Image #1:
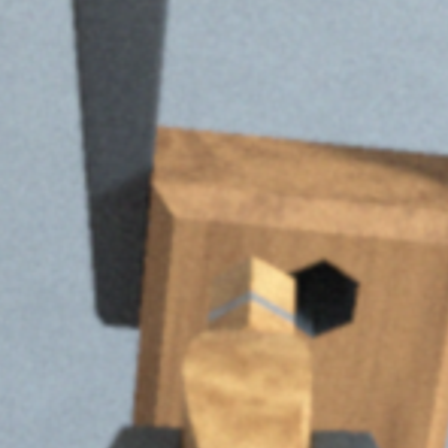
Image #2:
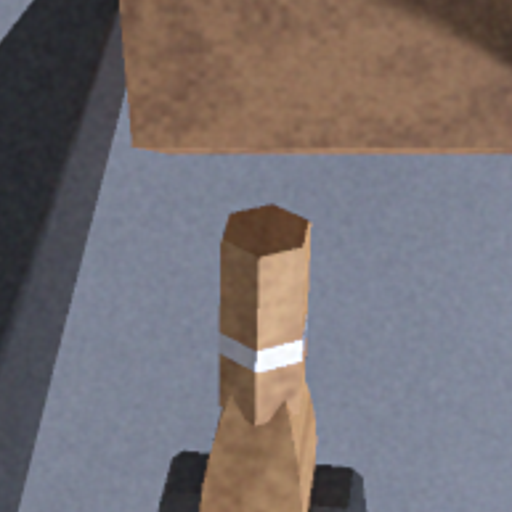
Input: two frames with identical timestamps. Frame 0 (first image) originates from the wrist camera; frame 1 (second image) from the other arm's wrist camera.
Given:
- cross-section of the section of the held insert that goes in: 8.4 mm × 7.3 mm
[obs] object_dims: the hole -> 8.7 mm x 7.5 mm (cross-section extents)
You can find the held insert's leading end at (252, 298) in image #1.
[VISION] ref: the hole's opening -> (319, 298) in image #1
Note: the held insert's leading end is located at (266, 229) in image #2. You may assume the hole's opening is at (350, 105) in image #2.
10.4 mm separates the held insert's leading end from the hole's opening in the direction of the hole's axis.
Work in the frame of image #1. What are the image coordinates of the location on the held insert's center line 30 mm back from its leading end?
(246, 432)

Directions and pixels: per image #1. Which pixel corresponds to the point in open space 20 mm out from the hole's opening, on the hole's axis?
(332, 389)

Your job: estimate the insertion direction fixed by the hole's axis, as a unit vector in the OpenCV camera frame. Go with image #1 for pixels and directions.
[-0.02, -0.48, 0.88]

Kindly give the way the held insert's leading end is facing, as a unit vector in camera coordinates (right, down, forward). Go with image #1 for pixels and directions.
[0.02, -0.42, 0.91]

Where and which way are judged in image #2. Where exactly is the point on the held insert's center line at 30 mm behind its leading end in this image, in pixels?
(259, 491)

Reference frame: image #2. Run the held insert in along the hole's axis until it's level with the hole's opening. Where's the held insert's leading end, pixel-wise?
(262, 130)

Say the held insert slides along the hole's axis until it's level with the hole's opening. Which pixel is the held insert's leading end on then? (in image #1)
(249, 256)

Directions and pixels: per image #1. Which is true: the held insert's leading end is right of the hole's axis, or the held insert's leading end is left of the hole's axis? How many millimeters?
Left, 6.3 mm

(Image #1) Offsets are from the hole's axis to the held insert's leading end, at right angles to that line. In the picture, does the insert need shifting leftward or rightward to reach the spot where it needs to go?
It needs shifting rightward.

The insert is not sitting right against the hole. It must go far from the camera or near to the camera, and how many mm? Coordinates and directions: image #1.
Far from the camera, by 5.3 mm.

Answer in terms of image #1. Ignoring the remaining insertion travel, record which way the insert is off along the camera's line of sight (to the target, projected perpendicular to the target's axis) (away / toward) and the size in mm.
Toward, 5.3 mm

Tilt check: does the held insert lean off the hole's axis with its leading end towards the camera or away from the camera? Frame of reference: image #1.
Away

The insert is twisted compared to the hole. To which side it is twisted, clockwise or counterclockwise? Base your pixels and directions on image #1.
Counterclockwise

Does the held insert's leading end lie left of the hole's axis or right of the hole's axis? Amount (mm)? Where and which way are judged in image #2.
Left, 7.4 mm
